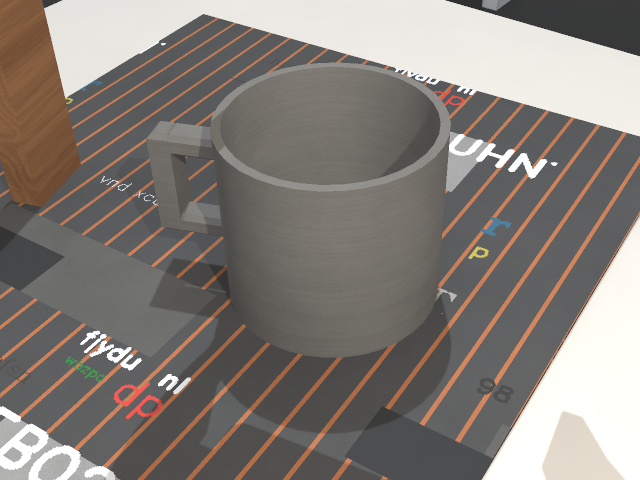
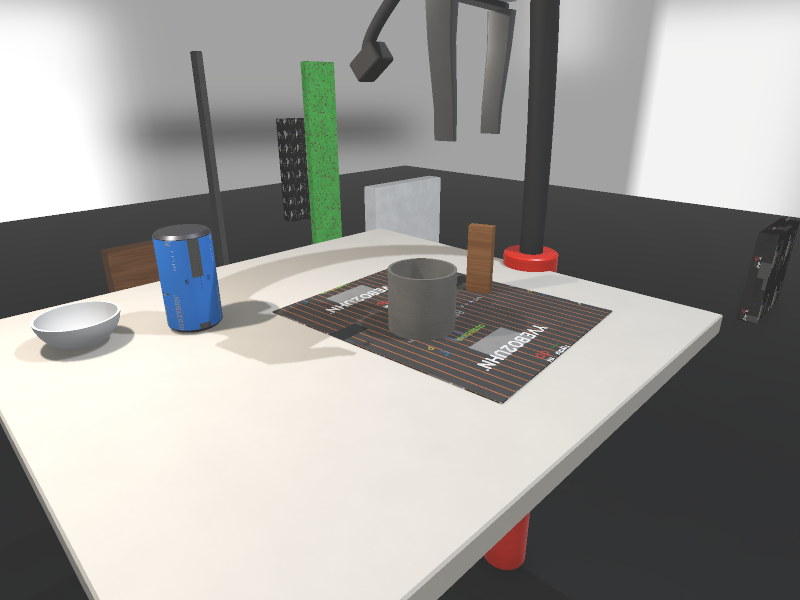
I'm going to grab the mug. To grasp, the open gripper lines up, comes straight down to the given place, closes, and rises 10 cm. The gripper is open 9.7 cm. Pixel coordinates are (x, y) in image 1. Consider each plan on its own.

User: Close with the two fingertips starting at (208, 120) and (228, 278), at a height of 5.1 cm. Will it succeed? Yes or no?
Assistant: Yes

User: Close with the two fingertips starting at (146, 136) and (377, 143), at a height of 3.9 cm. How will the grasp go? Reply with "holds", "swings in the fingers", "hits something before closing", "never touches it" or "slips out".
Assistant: hits something before closing

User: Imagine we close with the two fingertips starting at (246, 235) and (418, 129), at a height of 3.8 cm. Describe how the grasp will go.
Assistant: A finger hits the mug on the way in.

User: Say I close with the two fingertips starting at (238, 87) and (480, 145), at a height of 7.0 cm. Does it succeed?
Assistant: Yes.

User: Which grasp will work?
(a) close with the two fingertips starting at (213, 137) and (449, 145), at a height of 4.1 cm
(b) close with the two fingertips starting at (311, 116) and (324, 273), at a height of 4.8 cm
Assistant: (b)

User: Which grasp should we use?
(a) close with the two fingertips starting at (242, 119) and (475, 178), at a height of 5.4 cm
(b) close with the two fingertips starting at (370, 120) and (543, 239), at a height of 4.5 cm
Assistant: (a)

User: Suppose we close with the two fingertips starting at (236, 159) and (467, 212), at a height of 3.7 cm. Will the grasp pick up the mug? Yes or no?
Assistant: Yes

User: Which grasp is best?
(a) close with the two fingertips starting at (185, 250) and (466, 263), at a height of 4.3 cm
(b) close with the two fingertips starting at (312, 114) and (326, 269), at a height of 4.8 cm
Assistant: (b)
